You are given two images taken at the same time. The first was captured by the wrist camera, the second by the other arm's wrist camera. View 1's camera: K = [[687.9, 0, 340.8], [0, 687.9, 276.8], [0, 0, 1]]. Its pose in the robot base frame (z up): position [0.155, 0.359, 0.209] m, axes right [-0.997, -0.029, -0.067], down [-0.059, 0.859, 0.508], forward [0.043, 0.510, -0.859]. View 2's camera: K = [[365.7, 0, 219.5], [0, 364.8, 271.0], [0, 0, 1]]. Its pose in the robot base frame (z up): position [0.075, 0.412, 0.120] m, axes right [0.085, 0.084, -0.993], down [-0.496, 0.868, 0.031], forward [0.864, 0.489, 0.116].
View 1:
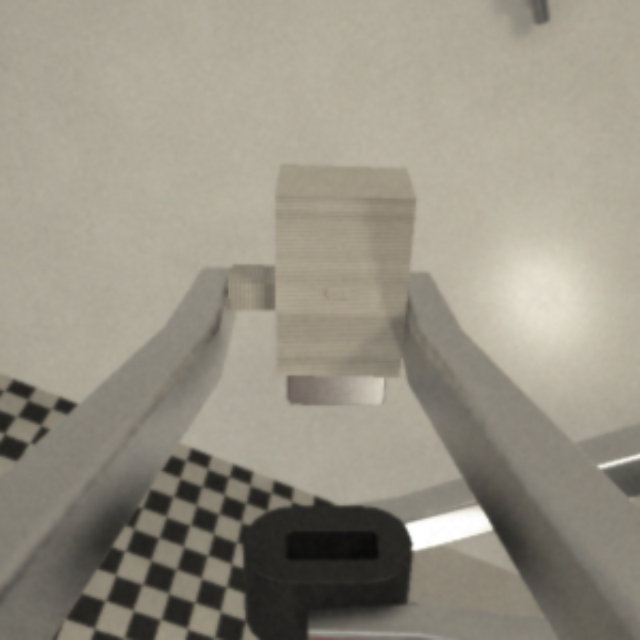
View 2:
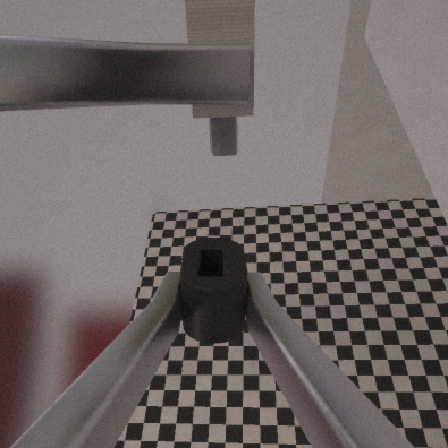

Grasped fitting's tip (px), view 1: (335, 394)
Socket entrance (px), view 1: (332, 543)
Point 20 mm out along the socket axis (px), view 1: (335, 448)
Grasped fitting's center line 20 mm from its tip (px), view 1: (340, 280)
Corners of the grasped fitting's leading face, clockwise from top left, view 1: (291, 383), (379, 384), (382, 406), (289, 404)
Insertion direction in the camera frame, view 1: [-0.04, 0.90, 0.43]
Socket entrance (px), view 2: (211, 261)
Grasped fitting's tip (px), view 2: (223, 148)
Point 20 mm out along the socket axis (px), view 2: (211, 185)
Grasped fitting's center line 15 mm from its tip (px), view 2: (221, 72)
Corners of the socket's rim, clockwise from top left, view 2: (200, 248), (222, 248), (223, 275), (198, 275)
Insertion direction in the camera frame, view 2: [-0.01, 0.87, 0.50]
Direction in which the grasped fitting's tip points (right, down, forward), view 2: [0.03, 0.87, 0.50]
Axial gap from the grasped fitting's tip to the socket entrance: 28.3 mm
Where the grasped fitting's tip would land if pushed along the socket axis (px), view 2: (221, 260)
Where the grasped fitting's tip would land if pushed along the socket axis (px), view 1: (330, 531)

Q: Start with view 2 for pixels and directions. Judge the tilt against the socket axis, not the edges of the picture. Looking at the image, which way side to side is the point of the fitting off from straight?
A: Right

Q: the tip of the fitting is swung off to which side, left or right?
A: right

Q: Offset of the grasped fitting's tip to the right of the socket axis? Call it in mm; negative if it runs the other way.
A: 2.7

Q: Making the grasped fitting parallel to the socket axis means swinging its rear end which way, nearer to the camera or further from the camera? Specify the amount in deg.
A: 0°

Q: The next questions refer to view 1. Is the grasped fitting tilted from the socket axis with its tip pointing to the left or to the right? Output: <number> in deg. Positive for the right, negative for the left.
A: 0
